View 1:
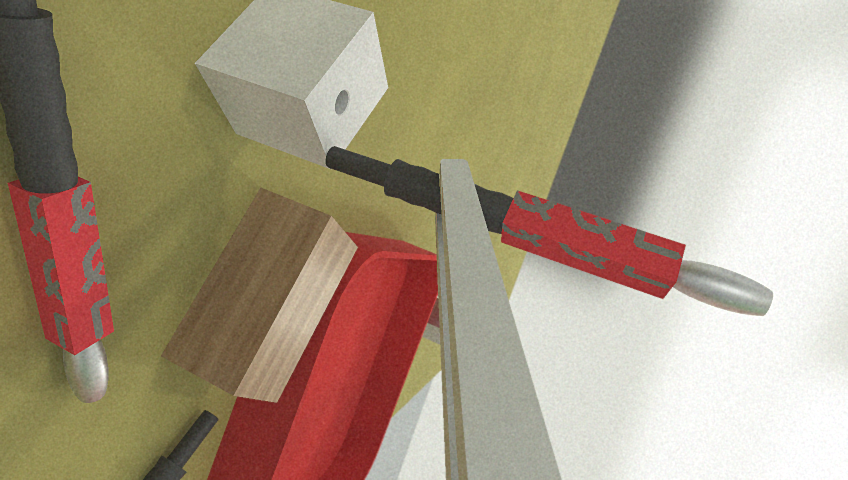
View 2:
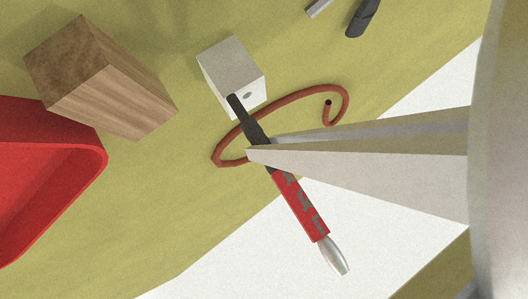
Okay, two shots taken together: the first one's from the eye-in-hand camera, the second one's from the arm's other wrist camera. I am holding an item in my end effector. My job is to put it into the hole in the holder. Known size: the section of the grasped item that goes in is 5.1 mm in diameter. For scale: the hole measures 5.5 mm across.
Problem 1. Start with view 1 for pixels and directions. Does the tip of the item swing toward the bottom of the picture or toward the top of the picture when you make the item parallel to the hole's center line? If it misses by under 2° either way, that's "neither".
neither
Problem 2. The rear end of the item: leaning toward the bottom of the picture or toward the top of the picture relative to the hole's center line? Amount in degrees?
Up, 1°
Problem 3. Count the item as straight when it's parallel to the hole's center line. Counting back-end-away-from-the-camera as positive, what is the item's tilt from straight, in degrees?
2 degrees
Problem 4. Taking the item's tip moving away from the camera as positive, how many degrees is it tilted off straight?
-2°
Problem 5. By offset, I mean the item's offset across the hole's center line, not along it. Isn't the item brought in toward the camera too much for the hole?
No
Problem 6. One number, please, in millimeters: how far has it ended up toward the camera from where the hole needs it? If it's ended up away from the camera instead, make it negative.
-2.1 mm
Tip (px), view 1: (331, 156)
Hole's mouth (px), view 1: (342, 102)
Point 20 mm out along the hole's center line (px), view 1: (423, 129)
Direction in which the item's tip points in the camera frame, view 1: [-0.91, -0.33, 0.26]
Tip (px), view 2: (230, 96)
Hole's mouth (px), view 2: (247, 95)
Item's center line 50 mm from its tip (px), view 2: (287, 185)
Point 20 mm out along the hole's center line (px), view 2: (268, 126)
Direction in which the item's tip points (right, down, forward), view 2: [-0.53, -0.81, 0.25]
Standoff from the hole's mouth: 0.2 mm
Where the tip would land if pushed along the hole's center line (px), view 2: (230, 96)
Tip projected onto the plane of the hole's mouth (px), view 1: (330, 156)
